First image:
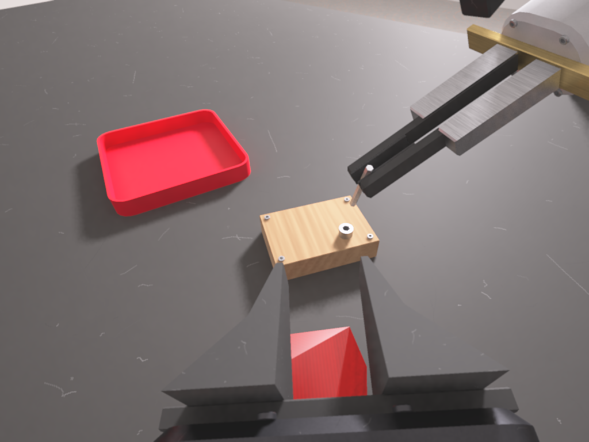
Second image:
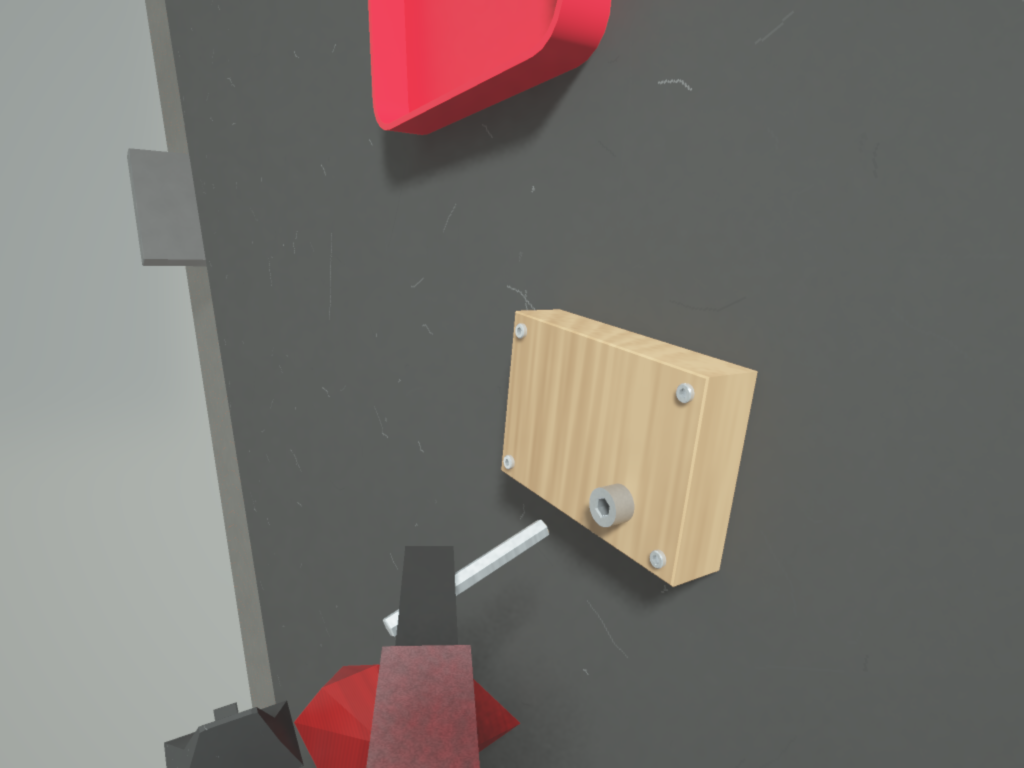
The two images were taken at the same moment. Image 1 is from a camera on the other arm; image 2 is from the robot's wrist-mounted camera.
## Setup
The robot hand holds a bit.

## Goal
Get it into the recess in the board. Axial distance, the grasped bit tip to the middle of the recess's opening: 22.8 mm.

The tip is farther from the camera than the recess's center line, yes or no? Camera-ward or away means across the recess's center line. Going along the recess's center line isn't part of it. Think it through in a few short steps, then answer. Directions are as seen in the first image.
The first image: tip at [352, 204], recess at [346, 228]
The second image: tip at [543, 527], recess at [602, 507]
Let g be the gap along the axis, d the offset away from the first image's camera, and s the offset to the right in the first image
s ≈ 2.8 mm
In the first image it looks 17.8 mm out along the axis: 0.71 g + 0.71 d - 0.01 s = 17.8
In the second image it looks 15.4 mm out along the axis: 0.77 g - 0.55 d - 0.31 s = 15.4
Solving: g = 22.8 mm, d = 2.3 mm
So: Yes
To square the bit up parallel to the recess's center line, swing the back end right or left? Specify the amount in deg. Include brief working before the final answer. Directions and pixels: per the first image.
Tip at [352, 204]
30 mm back along its center line: [363, 181]
If it were straight, that would be at [356, 170]
The difference has a component of 7.9 px right
At about 1.55 px/mm, that's 7.9 / 1.55 = 5.1 mm
Its back end leans asin(5.1 / 30) = 10° that way, so its tip points left
So: Left, 10 degrees
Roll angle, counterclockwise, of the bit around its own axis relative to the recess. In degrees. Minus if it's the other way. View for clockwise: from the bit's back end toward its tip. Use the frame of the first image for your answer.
3
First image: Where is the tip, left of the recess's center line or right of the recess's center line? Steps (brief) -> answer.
Tip at [352, 204], recess at [346, 228]
Gap along the axis ≈ 22.8 mm
Pushed straight in, it lands at [350, 226]
Its miss has a component of 3.7 px right
Scale that way ≈ 1.31 px/mm
Offset = 3.7 / 1.31 = 2.8 mm
So: Right
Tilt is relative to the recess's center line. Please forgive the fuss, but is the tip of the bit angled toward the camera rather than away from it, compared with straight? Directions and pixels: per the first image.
No
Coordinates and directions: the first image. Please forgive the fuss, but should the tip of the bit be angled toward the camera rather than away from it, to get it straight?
Yes
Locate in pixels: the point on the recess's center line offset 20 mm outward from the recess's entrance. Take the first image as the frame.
[348, 208]
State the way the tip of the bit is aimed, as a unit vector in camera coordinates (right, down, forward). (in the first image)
[-0.10, 0.45, 0.88]
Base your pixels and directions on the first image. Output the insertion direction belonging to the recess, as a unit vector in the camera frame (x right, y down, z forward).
[0.01, 0.72, 0.69]
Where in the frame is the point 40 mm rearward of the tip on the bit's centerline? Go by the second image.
[406, 616]
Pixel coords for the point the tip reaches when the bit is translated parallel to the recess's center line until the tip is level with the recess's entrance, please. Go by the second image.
[611, 510]
